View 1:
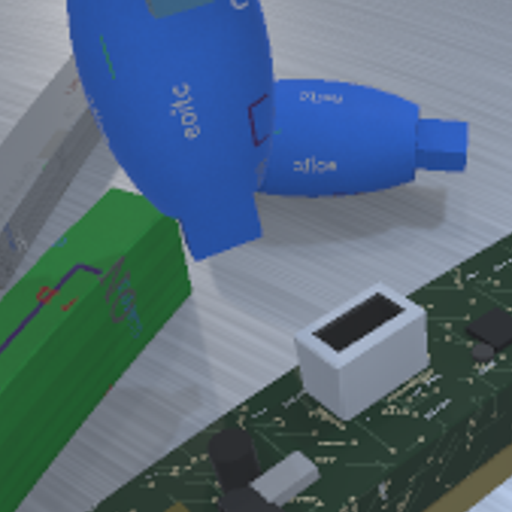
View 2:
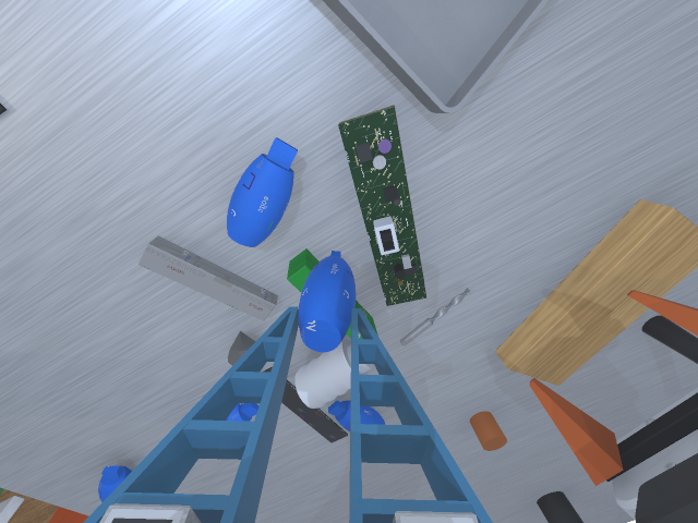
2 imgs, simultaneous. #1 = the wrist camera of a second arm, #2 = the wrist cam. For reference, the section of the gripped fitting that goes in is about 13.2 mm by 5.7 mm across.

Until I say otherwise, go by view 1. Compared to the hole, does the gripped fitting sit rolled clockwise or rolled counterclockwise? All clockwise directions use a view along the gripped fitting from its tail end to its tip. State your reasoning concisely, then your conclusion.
Across its tip, its midline runs from x=192, y=255 to x=256, y=230
Matched to the hole, that would run from x=196, y=259 to x=252, y=227
So it's rolled about 17° clockwise
Final answer: clockwise
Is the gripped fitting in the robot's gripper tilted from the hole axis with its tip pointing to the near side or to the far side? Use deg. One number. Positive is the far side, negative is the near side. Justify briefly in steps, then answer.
If it were straight, the gripped fitting would be seen about 56° from end-on
It's seen about 59° from end-on
Its tail end leans 59 - 56 = 3° to the far side, so its tip points to the near side
Final answer: -3
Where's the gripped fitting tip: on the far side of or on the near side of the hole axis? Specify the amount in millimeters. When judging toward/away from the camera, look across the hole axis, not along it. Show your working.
View 1: tip at x=225, y=242, hole at x=359, y=321
View 2: tip at x=336, y=259, hole at x=387, y=240
Let g be the gap along the axis, d the offset away from view 1's camera, and s the offset to the right in view 1
s ≈ -20.0 mm
In view 1 it looks 18.1 mm out along the axis: 0.76 g + 0.64 d + 0.06 s = 18.1
In view 2 it looks -33.2 mm across the axis (right is positive): -0.85 d + 0.52 s = -33.2
Solving: g = 2.8 mm, d = 26.8 mm
Final answer: far side, 26.8 mm
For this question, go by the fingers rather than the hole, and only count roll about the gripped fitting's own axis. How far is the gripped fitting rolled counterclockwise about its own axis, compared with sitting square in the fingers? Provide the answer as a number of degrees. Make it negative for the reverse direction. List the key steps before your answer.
Across its tip, its midline runs from x=192, y=255 to x=256, y=230
Square in the fingers, that would run from x=192, y=255 to x=256, y=230
So it's rolled about 0°
Final answer: 0
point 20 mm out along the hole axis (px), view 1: x=345, y=221
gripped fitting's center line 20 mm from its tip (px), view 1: x=199, y=148
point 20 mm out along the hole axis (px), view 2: x=391, y=256
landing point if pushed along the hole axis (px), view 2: x=336, y=257
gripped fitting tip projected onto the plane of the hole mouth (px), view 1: x=227, y=254
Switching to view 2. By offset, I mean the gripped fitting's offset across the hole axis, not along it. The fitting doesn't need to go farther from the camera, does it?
No, it doesn't.
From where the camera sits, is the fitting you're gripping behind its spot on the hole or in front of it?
Behind
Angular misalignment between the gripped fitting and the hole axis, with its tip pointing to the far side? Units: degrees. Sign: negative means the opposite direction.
-1
